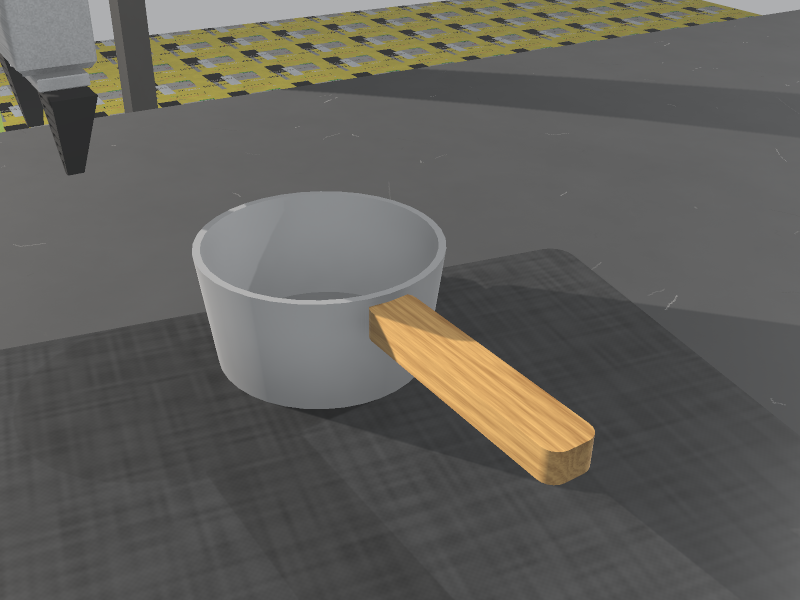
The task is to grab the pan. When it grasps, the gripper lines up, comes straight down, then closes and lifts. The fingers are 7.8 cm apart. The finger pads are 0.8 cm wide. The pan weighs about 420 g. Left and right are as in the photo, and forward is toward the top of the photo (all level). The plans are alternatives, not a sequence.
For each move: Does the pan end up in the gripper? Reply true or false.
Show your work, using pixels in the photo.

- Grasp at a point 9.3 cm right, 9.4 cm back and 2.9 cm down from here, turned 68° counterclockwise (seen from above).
Open fingertips: (113, 289) and (287, 275)
Their height above the table: 4.0 cm
Way in: clear.
The fingers overlap it by 1.7 cm from their tips.
Width at the pads: 0.5 cm
Once gripped, the pads press on it about 5° from head-on.
Weight: about 420 g
Center of mass: (331, 313), 5.8 cm horizontally from the middle of where it's gripped
The pads can hold that.
Answer: true

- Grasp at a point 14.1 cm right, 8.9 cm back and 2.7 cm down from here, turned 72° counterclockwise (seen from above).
Open fingertips: (221, 285) and (388, 267)
Their height above the table: 4.2 cm
Way in: a finger hits the pan at (200, 251).
Answer: false
